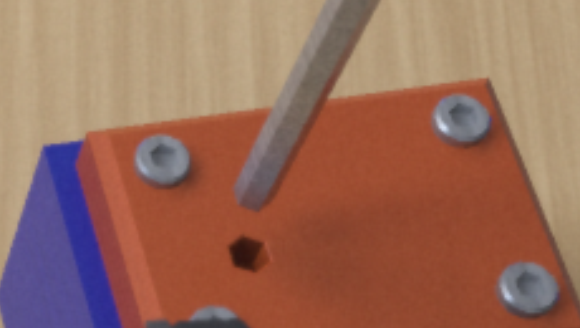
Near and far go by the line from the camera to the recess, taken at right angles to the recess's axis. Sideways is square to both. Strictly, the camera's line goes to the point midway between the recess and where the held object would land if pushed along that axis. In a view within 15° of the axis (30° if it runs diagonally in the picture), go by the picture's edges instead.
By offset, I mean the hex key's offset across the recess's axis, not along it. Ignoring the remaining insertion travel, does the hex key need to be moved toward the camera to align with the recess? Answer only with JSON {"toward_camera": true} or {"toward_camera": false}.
{"toward_camera": true}
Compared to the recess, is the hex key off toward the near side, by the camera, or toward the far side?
Toward the far side, 0.9 mm.
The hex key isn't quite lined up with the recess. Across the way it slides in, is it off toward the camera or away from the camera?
away
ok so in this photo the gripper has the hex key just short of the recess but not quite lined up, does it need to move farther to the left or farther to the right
farther to the right
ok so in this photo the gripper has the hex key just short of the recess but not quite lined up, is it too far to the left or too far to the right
too far to the left
